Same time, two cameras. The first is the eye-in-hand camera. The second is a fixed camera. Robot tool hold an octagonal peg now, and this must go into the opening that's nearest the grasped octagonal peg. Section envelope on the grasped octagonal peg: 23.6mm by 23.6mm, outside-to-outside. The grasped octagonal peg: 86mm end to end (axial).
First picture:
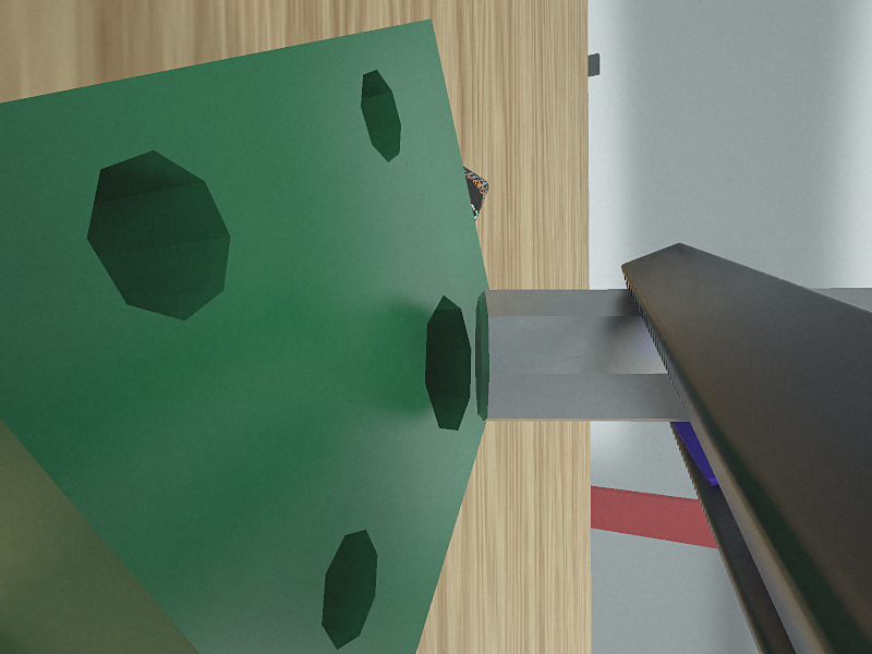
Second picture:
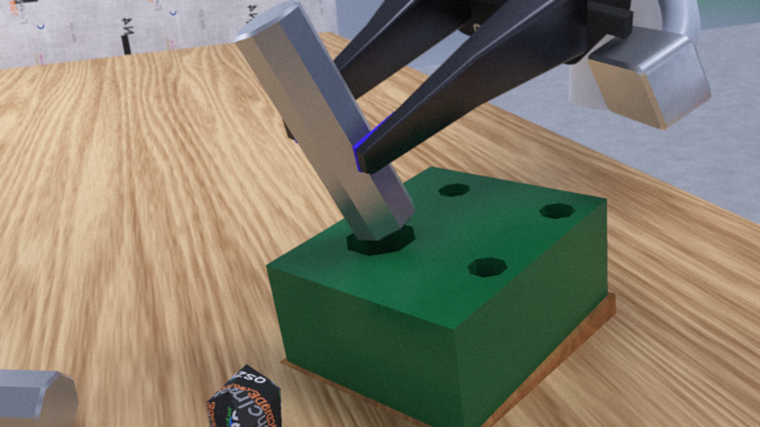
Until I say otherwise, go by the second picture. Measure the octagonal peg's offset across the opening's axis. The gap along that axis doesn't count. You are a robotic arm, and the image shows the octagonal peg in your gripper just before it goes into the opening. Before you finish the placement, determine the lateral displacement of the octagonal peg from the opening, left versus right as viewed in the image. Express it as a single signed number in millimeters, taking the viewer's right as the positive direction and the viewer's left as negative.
+3.1 mm
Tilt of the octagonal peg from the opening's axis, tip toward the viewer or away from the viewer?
Away
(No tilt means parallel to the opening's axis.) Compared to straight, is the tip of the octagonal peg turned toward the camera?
No
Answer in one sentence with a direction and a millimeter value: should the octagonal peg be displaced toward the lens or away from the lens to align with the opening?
It should be displaced 0.7 mm away from the lens.
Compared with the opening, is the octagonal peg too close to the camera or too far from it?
Too close
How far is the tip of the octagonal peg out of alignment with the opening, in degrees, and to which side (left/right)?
20 degrees, right
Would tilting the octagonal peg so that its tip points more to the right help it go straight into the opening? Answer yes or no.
no
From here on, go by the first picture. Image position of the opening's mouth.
[450, 364]
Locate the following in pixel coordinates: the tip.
[478, 356]
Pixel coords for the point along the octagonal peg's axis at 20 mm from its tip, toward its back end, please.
[584, 356]
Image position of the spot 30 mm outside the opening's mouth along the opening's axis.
[608, 359]
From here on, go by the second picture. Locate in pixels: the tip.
[386, 222]
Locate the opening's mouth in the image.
[380, 238]
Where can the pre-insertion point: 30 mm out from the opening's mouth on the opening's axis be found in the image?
[369, 164]
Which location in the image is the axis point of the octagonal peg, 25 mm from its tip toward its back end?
[354, 167]
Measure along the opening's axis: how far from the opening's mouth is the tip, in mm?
6.6 mm
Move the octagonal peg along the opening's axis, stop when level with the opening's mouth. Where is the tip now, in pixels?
[389, 237]
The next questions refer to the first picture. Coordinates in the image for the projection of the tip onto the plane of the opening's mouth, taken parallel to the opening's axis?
[445, 357]
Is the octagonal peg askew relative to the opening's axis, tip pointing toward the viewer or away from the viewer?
Toward
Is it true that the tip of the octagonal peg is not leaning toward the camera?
No
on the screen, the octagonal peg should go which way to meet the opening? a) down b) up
a
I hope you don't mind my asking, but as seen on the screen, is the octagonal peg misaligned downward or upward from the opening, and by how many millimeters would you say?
Upward, 1.2 mm
